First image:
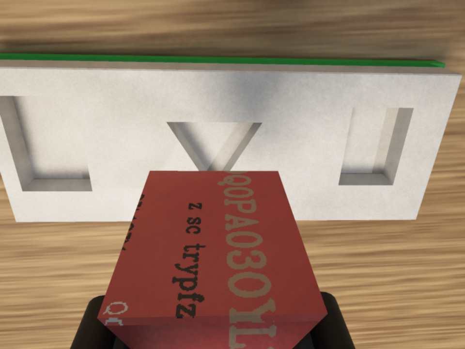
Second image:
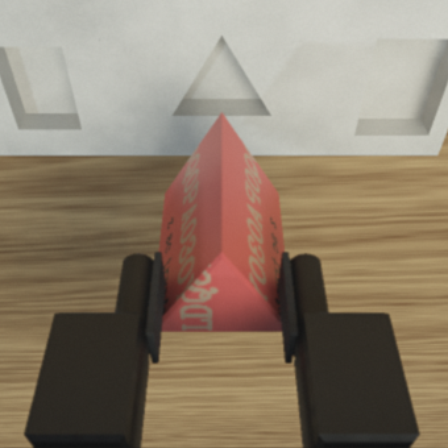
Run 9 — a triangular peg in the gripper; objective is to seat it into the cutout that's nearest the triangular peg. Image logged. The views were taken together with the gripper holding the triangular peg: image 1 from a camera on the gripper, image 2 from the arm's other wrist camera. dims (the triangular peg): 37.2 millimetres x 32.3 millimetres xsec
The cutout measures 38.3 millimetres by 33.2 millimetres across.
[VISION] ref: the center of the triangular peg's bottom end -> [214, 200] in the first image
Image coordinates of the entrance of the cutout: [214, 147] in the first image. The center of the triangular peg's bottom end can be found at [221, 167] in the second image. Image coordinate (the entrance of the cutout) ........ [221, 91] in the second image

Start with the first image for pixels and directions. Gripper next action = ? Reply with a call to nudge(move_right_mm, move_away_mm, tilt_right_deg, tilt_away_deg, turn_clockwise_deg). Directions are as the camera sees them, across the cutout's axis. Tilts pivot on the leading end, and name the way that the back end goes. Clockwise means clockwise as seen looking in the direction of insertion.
nudge(0.0, 0.2, 0, 0, 0)
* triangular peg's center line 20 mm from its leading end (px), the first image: [214, 242]
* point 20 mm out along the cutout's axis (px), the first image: [214, 169]
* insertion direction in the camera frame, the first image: [-0.05, -0.46, 0.89]
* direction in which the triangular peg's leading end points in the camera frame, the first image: [-0.04, -0.47, 0.88]
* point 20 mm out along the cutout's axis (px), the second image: [221, 124]
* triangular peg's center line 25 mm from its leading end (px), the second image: [221, 226]
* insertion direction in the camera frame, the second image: [0.00, -0.73, 0.68]
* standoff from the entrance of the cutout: 41.6 mm
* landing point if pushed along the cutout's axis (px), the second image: [221, 91]
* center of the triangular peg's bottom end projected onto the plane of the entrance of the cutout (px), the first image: [214, 147]
